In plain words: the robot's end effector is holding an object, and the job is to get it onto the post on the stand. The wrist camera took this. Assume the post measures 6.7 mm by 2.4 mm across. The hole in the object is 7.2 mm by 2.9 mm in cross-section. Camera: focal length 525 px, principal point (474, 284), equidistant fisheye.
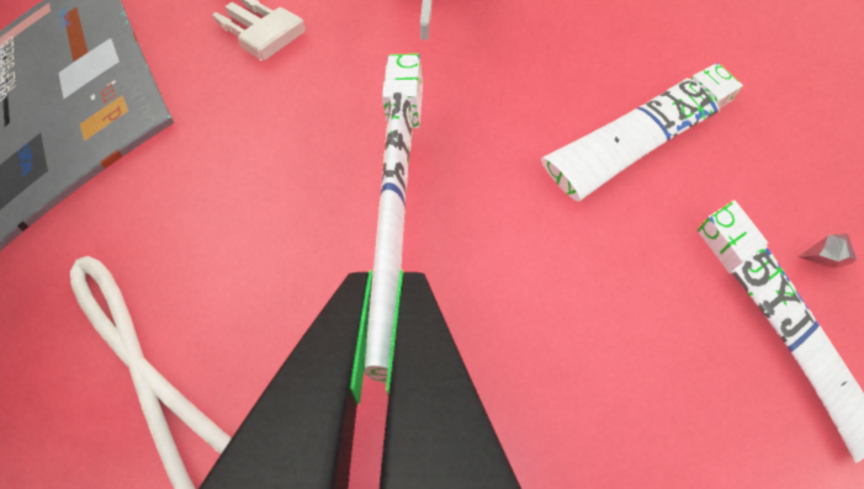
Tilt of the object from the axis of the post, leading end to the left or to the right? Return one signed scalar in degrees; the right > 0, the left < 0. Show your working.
Leading end at (406, 70)
50 mm back along its center line: (391, 222)
If it were straight, that would be at (391, 222)
The difference has a component of 0.0 px to the left
At about 4.31 px/mm, that's 0.0 / 4.31 = 0.0 mm
Its tail end leans asin(0.0 / 50) = 0° that way
=> 0
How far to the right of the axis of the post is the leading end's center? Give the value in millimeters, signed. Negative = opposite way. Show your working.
Leading end at (406, 70), post at (424, 32)
Gap along the axis ≈ 10.0 mm
Pushed straight on, it lands at (408, 47)
Its miss has a component of 14.1 px to the left
Scale that way ≈ 3.44 px/mm
Offset = 14.1 / 3.44 = 4.1 mm
=> -4.1
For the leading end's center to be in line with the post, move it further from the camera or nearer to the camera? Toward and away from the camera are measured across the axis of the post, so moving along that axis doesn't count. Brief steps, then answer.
Leading end at (406, 70), post at (424, 32)
Gap along the axis ≈ 10.0 mm
Pushed straight on, it lands at (408, 47)
Its miss has a component of 15.6 px further from the camera
Scale that way ≈ 2.52 px/mm
Offset = 15.6 / 2.52 = 6.2 mm
=> nearer
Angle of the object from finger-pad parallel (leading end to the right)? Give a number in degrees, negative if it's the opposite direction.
0
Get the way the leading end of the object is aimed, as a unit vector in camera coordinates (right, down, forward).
[0.00, -0.92, 0.39]
